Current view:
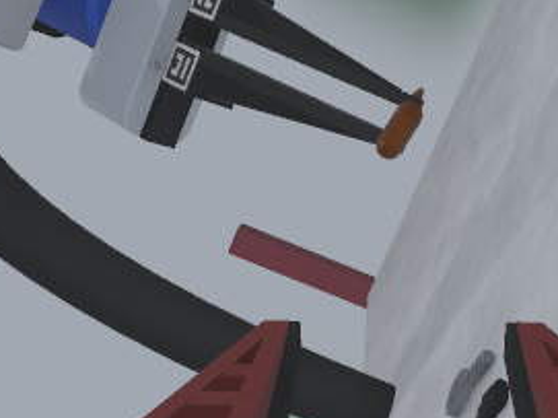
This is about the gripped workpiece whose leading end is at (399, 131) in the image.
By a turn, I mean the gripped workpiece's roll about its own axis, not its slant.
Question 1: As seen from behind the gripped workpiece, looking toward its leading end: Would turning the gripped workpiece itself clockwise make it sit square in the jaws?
yes

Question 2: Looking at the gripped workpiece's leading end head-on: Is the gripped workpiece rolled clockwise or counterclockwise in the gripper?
clockwise
